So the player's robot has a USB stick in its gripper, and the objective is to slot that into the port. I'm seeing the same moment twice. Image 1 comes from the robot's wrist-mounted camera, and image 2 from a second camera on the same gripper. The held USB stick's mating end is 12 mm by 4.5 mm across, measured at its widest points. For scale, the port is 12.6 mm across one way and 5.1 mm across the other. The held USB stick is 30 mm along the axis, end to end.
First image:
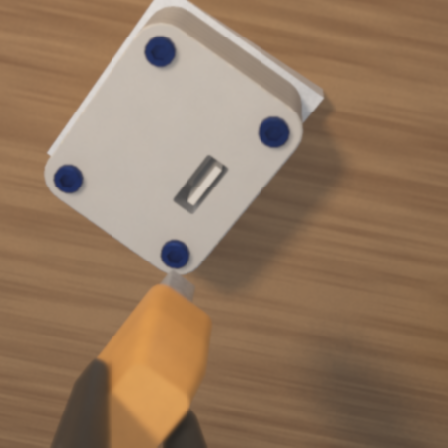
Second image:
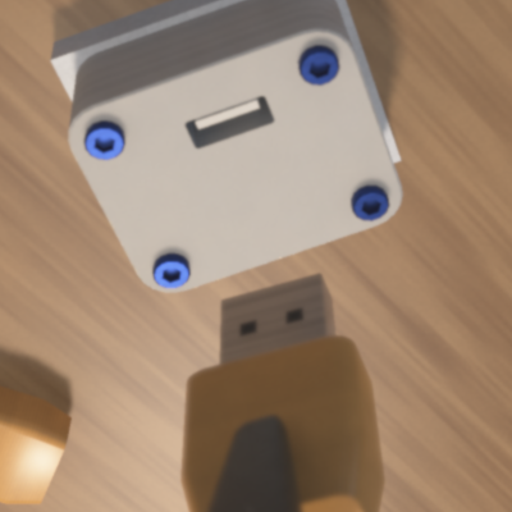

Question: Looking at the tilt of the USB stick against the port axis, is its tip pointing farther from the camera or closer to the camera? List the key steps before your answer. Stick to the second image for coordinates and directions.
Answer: If it were straight, the USB stick would be seen about 41° from end-on
It's seen about 44° from end-on
Its rear end leans 44 - 41 = 3° farther from the camera, so its tip points closer to the camera
Answer: closer
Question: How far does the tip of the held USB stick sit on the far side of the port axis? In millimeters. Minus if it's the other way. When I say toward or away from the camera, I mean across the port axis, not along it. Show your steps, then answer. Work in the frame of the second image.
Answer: The second image: tip at [276, 298], port at [229, 122]
The first image: tip at [161, 306], port at [200, 184]
Let g be the gap along the axis, d the offset away from the second image's camera, and s the offset to the right in the second image
s ≈ 2.8 mm
In the second image it looks 20.5 mm out along the axis: 0.53 g + 0.85 d - 0.01 s = 20.5
In the first image it looks 19.1 mm out along the axis: 0.41 g - 0.52 d + 0.75 s = 19.1
Solving: g = 40.3 mm, d = -1.0 mm
Answer: -1.0
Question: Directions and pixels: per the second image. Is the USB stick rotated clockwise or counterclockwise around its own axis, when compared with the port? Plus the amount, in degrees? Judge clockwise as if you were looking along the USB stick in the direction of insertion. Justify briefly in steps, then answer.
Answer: Across its tip, its midline runs from [227, 312] to [326, 285]
Matched to the port, that would run from [227, 312] to [326, 285]
So it's rolled about 0°
Answer: 0°
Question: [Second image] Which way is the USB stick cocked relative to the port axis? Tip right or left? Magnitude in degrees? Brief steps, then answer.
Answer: Tip at [276, 298]
10 mm back along its center line: [279, 366]
If it were straight, that would be at [286, 362]
The difference has a component of 7.7 px left
At about 9.48 px/mm, that's 7.7 / 9.48 = 0.8 mm
Its rear end leans asin(0.8 / 10) = 5° that way, so its tip points right
Answer: 5° right
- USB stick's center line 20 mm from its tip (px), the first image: [141, 378]
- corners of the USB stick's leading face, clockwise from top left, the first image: [171, 268], [196, 286], [150, 343], [126, 326]
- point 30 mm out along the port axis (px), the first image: [180, 259]
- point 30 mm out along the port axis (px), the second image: [245, 251]
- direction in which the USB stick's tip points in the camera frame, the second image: [-0.03, -0.52, 0.85]
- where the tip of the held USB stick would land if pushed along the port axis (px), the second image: [248, 115]
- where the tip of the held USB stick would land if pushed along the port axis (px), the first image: [192, 196]
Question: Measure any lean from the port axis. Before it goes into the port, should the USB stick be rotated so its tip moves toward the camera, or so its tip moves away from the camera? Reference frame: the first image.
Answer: It should be rotated so its tip moves toward the camera.
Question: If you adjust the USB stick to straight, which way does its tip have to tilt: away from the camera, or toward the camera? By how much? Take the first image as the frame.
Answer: Toward the camera, 5 degrees
